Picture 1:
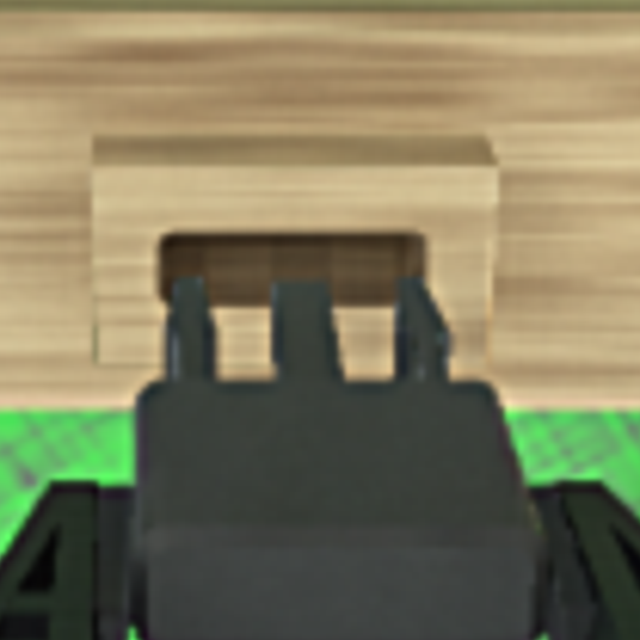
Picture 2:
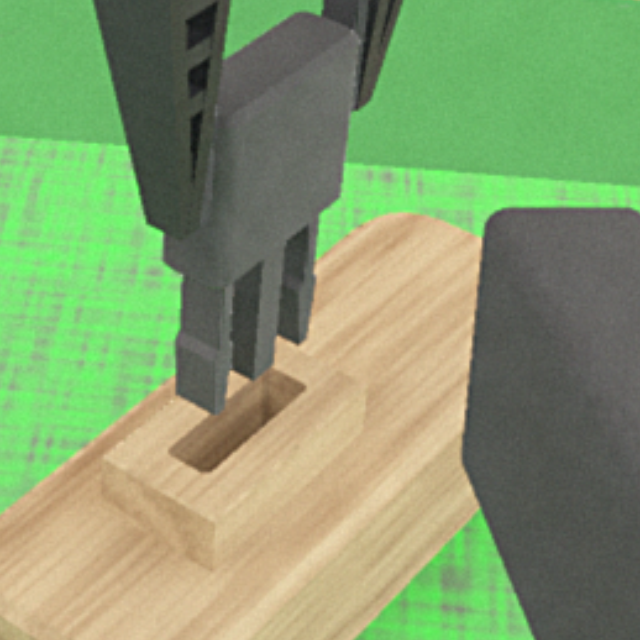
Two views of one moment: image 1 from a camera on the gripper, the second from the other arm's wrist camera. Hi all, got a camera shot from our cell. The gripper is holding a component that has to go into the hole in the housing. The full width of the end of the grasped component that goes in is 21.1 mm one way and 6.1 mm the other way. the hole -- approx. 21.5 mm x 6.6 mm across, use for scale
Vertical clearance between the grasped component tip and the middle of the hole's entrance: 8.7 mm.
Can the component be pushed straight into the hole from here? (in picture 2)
Yes. It's lined up and straight, so slide it straight in.
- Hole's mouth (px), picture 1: (292, 269)
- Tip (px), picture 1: (299, 313)
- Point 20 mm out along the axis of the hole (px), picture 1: (308, 377)
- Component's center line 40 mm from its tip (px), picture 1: (336, 580)
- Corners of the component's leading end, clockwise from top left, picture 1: (175, 276), (424, 276), (421, 350), (174, 350)
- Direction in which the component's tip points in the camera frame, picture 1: [0.00, -0.34, 0.94]
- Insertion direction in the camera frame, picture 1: [0.00, -0.34, 0.94]
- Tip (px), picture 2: (242, 365)
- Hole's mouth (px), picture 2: (238, 418)
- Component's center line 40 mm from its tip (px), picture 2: (264, 80)
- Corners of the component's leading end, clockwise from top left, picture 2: (174, 394), (268, 317), (308, 338), (215, 416)
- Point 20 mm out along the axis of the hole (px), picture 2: (248, 292)
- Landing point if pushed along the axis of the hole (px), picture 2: (238, 418)
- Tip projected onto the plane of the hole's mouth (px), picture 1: (292, 269)
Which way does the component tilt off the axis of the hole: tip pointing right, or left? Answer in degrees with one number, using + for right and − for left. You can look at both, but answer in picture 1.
0
